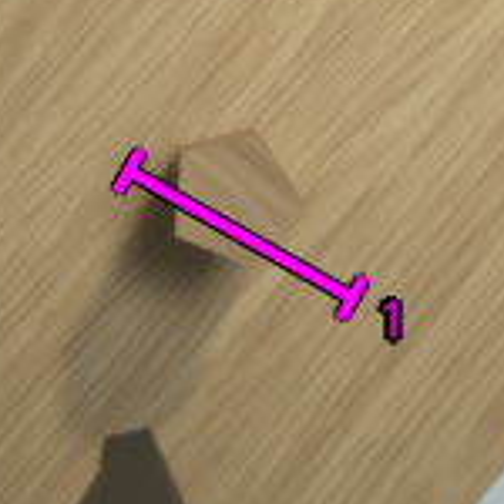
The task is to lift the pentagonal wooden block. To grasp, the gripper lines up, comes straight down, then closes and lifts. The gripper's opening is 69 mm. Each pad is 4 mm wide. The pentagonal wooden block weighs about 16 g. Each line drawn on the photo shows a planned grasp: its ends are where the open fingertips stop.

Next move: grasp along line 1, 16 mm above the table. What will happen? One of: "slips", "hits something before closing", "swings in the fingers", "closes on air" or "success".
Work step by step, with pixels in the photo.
Open fingertips: (128, 171) and (351, 298)
Way in: clear.
The fingers overlap it by 22 mm from their tips.
Width at the pads: 24 mm
Once gripped, the pads press on it about 20° from head-on.
Weight: about 16 g
Center of mass: (229, 191), 9 mm horizontally from the middle of where it's gripped
The pads can hold that.
Answer: success
